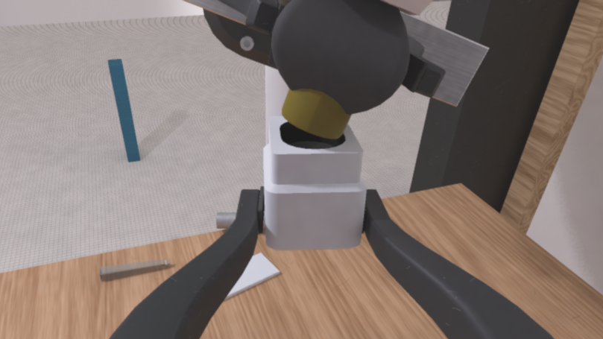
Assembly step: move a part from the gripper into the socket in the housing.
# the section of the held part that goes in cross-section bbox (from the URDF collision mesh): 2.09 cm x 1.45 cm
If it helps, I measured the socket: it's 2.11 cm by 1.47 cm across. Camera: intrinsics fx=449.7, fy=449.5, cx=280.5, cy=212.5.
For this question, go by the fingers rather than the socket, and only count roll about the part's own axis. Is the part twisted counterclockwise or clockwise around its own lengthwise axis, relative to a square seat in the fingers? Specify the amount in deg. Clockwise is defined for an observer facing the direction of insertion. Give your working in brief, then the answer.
Across its tip, its midline runs from (284, 109) to (340, 133)
Square in the fingers, that would run from (284, 111) to (340, 131)
So it's rolled about 15° clockwise
=> 15° clockwise

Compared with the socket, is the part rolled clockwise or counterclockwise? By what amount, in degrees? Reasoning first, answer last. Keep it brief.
Across its tip, its midline runs from (284, 109) to (340, 133)
Matched to the socket, that would run from (284, 111) to (340, 131)
So it's rolled about 15° clockwise
=> 15° clockwise

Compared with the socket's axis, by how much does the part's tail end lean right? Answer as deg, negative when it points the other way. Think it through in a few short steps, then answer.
Tip at (312, 121)
20 mm back along its center line: (349, 32)
If it were straight, that would be at (316, 26)
The difference has a component of 33.7 px right
At about 4.9 px/mm, that's 33.7 / 4.9 = 6.9 mm
Its tail end leans asin(6.9 / 20) = 20° that way, so its tip points left
=> +20

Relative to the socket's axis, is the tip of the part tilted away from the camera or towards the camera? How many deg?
3° towards

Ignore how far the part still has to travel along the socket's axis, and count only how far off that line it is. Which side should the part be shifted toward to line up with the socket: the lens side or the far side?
the far side

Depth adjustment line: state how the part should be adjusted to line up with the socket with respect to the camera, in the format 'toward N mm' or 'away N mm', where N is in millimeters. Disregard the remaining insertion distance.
away 1.7 mm

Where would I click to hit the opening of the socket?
(311, 132)

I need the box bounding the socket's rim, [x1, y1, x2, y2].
[279, 118, 345, 149]

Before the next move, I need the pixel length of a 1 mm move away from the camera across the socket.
1.4

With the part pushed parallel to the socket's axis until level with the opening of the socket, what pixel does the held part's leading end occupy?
(312, 135)
